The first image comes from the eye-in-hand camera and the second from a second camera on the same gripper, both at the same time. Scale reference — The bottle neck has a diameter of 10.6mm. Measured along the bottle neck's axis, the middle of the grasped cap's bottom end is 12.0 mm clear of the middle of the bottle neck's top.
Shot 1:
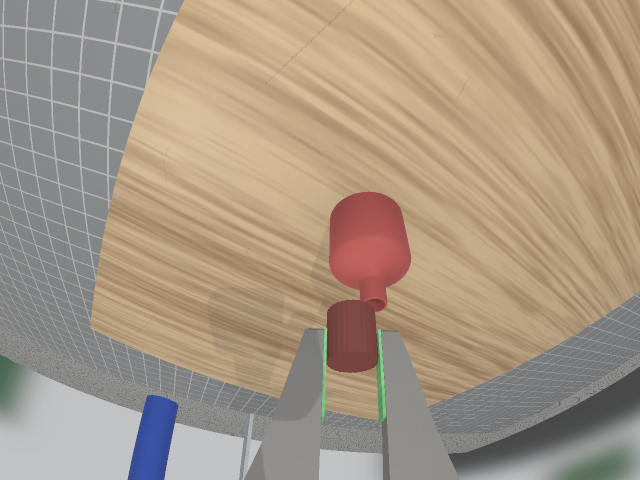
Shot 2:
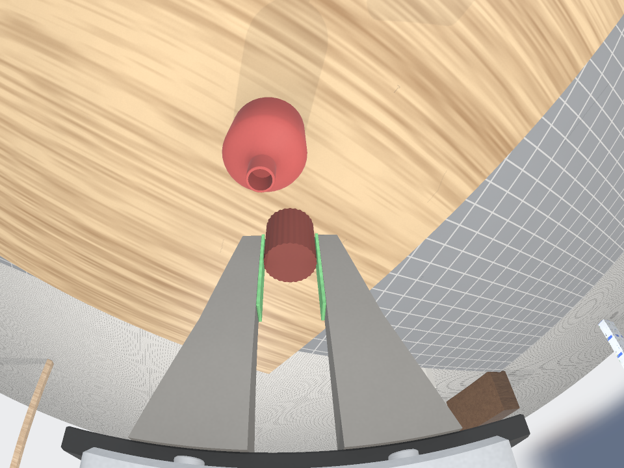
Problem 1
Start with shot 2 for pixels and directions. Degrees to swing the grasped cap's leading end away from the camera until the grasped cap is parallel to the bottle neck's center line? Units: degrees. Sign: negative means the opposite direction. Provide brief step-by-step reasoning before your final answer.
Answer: Leading end at (289, 227)
10 mm back along its center line: (290, 246)
If it were straight, that would be at (290, 246)
The difference has a component of 0.2 px nearer to the camera
At about 2.41 px/mm, that's 0.2 / 2.41 = 0.1 mm
Its rear end leans asin(0.1 / 10) = 1° that way, so its leading end points further from the camera
Answer: -1
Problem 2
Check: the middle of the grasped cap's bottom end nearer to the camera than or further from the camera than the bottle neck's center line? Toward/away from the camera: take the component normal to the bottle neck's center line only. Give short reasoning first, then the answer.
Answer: Shot 2: leading end at (289, 227), bottle neck at (260, 180)
Shot 1: leading end at (351, 313), bottle neck at (374, 305)
Let g be the gap along the axis, d the offset away from shot 2's camera, and s the offset to the right in shot 2
s ≈ 11.4 mm
In shot 2 it looks 14.6 mm out along the axis: 0.48 g + 0.87 d - 0.09 s = 14.6
In shot 1 it looks 2.0 mm out along the axis: 0.82 g - 0.55 d - 0.15 s = 2.0
Solving: g = 12.1 mm, d = 11.3 mm
Answer: Further
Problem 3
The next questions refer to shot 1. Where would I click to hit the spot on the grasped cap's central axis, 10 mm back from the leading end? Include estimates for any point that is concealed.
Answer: (351, 339)
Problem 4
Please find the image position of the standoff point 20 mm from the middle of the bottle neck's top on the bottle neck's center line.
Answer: (377, 351)
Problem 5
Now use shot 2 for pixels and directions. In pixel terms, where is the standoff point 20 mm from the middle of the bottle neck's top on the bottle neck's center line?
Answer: (255, 211)
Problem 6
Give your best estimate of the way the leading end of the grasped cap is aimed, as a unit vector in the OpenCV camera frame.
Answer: [-0.05, -0.60, 0.79]
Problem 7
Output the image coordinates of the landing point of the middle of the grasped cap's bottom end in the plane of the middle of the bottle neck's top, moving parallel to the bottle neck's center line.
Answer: (289, 208)
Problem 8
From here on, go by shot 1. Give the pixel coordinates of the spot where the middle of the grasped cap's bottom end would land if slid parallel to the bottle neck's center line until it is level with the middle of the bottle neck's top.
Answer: (350, 285)
